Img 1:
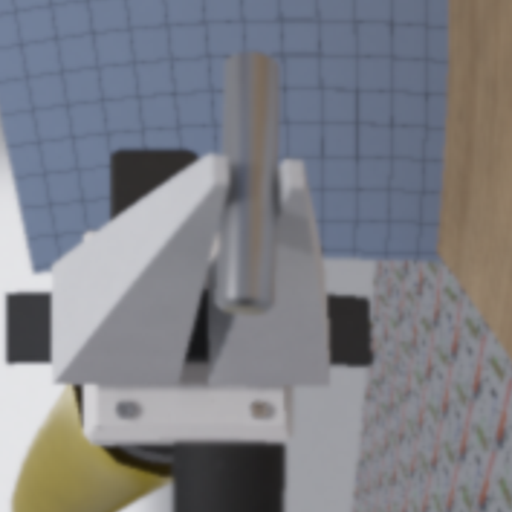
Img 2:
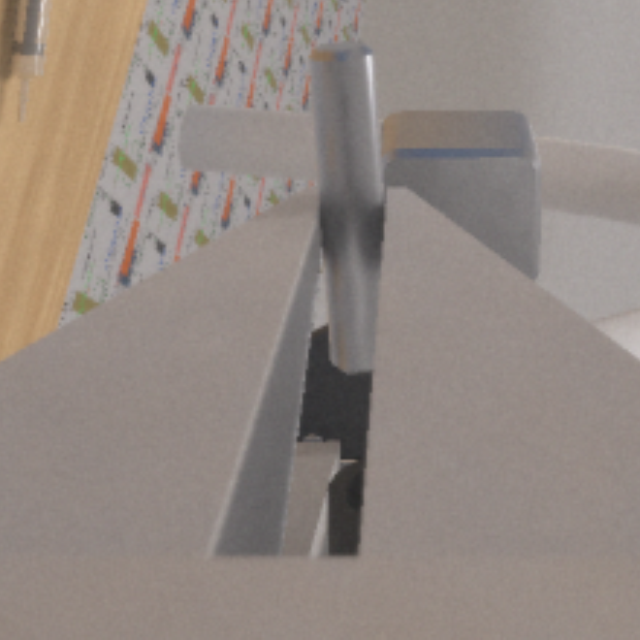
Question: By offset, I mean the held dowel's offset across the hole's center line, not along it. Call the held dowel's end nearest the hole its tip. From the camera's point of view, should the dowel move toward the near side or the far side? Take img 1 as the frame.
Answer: Toward the near side.

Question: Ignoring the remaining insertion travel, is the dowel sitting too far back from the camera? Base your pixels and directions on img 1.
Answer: Yes.

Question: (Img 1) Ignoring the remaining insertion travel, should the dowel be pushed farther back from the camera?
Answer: No.

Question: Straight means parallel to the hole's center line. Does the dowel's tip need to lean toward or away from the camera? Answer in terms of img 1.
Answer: It needs to lean toward the camera.

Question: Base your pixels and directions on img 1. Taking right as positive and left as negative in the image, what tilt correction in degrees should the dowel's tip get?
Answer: 3°

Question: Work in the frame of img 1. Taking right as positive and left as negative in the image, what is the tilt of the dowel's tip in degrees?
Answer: -3°

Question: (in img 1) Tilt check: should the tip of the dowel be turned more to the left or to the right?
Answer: right

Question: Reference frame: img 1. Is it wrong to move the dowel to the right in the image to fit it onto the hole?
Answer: Yes

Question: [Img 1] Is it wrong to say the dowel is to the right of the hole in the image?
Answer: No
